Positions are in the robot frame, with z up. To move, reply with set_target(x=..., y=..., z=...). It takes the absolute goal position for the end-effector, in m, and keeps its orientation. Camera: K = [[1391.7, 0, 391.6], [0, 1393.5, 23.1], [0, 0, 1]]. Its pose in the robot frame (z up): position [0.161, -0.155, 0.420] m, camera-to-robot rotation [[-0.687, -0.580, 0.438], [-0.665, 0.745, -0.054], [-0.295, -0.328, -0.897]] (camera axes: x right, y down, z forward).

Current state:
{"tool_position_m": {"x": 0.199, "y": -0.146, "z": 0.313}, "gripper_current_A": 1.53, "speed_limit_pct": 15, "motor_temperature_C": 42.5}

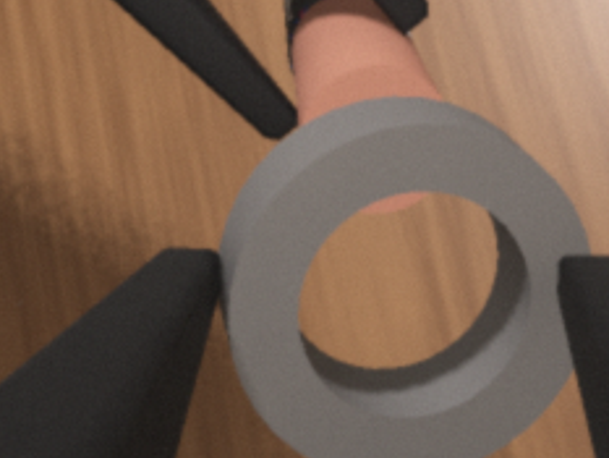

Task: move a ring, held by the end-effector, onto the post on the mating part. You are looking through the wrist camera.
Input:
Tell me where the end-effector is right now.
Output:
{"x": 0.199, "y": -0.146, "z": 0.313}
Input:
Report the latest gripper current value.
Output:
1.53 A
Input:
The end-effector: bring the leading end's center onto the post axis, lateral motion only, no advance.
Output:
set_target(x=0.199, y=-0.149, z=0.314)
